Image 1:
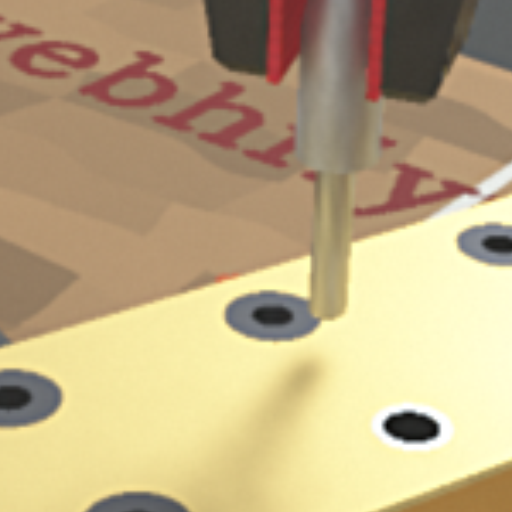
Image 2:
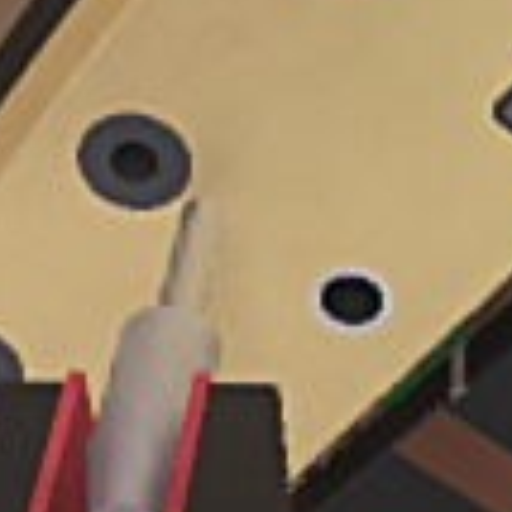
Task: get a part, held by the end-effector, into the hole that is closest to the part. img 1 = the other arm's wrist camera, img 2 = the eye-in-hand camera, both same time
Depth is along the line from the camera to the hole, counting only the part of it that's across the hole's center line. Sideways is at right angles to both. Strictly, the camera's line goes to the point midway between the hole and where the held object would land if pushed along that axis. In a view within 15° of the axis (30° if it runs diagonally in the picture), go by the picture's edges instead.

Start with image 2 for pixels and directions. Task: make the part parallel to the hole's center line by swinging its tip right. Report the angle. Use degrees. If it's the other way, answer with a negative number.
0
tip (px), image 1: x=327, y=313
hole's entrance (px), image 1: x=272, y=316
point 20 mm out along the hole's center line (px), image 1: x=281, y=141
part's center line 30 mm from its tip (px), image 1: x=344, y=37
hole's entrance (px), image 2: x=134, y=162
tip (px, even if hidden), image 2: x=204, y=212
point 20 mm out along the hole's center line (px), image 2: x=88, y=303
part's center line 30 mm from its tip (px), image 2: x=144, y=450
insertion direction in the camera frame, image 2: [0.01, -0.70, 0.71]
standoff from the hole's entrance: 3 mm
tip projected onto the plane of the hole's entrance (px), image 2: x=210, y=190
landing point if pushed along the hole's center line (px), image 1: x=325, y=342
